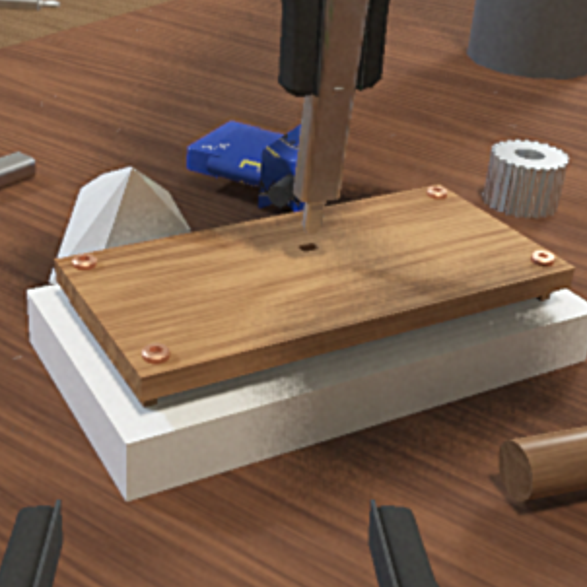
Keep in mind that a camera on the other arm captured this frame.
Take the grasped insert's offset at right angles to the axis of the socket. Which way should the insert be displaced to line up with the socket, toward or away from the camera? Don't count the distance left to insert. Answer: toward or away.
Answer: away
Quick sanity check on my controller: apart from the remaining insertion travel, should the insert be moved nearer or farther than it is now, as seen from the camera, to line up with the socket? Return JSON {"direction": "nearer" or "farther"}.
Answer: {"direction": "farther"}
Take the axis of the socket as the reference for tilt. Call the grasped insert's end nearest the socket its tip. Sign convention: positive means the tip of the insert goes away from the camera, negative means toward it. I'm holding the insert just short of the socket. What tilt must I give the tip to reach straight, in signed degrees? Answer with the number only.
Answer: -4
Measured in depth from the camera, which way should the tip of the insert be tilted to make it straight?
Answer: Toward the camera
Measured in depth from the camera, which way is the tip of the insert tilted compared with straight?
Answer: Away from the camera
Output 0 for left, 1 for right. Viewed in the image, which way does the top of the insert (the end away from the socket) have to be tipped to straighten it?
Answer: 0
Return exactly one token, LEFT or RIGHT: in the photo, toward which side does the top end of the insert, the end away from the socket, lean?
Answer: RIGHT
